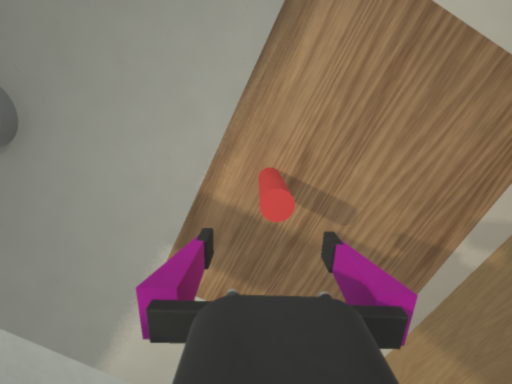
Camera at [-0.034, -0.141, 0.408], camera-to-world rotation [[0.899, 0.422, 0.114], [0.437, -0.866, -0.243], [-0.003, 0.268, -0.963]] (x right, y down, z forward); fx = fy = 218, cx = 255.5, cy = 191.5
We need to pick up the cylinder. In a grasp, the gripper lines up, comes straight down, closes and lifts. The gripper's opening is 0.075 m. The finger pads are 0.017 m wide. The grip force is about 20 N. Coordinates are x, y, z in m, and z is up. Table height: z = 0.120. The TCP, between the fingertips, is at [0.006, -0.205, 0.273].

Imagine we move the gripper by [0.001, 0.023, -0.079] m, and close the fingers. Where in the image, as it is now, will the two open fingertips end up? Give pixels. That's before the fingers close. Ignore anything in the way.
[238, 185] and [312, 187]

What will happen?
It's held firmly, and lifts cleanly.
